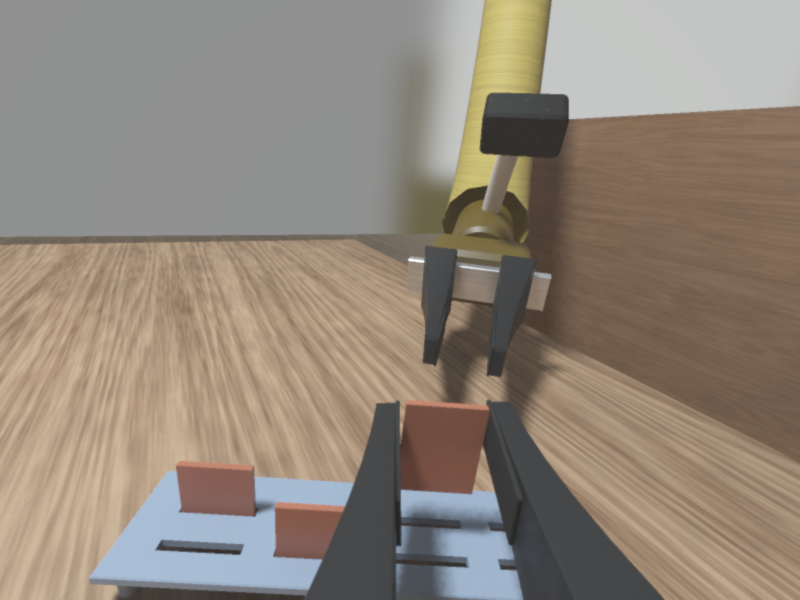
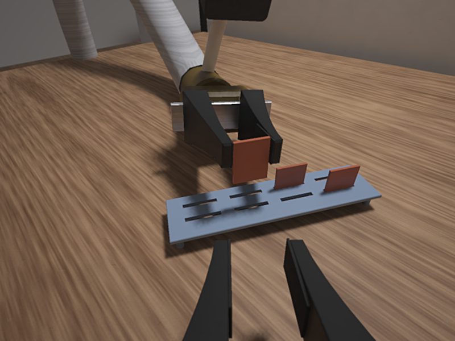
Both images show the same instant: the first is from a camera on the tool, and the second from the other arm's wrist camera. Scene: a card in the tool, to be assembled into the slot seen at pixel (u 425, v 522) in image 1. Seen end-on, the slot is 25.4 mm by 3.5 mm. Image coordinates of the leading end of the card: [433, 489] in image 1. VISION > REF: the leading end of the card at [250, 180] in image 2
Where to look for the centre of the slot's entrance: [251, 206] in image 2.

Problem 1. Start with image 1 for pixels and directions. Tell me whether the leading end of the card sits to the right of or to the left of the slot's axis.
right

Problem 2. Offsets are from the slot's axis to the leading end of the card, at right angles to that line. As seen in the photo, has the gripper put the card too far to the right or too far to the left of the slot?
It has put it too far to the right.

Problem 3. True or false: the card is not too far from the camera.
True

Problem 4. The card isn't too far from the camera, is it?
No, it isn't.

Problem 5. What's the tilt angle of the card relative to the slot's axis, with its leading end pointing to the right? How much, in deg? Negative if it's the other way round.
0

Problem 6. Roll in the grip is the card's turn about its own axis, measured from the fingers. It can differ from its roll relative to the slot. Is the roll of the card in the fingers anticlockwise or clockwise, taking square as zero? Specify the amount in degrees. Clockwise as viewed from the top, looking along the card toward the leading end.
0°

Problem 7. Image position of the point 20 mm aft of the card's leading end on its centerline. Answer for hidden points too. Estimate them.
[442, 438]

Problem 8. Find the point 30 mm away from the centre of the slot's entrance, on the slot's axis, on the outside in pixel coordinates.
[435, 452]

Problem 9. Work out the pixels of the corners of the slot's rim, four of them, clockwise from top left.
[388, 515], [460, 520], [462, 529], [388, 524]

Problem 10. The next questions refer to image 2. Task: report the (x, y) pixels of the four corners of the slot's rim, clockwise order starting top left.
[233, 208], [267, 201], [269, 204], [235, 211]

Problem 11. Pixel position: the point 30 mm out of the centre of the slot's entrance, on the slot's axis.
[253, 173]

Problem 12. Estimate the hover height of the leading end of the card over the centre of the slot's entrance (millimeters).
20.1 mm

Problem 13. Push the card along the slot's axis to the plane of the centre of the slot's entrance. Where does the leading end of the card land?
[249, 201]

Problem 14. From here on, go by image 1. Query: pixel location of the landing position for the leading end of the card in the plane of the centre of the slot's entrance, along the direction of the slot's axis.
[426, 536]
